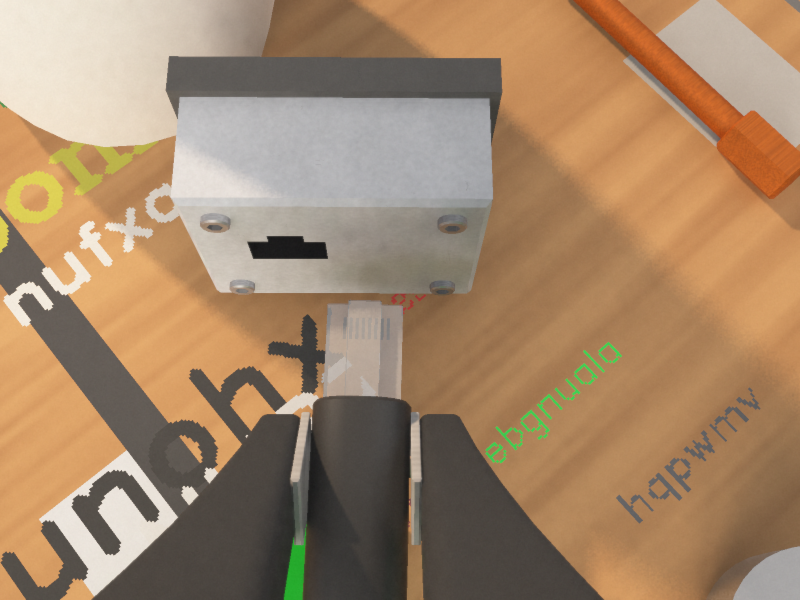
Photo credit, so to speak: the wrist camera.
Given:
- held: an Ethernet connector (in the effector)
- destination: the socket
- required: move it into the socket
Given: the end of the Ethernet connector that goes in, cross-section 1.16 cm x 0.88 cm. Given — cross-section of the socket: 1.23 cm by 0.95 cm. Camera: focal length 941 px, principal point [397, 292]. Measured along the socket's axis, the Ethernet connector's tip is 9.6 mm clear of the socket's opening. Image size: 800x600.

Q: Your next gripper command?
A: Swing the Ethernet connector's back end 3° to the near side, pivoting on its tip. Shift the Ethernet connector 12.5 mm left. Then guide it straight in.
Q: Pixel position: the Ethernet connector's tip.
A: [366, 309]
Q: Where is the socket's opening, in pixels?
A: [288, 250]
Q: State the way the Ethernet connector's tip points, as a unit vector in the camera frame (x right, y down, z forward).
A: [0.03, -0.96, 0.29]
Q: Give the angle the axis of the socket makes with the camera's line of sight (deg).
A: 68°
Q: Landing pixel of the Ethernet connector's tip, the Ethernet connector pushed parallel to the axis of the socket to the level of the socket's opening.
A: [366, 252]
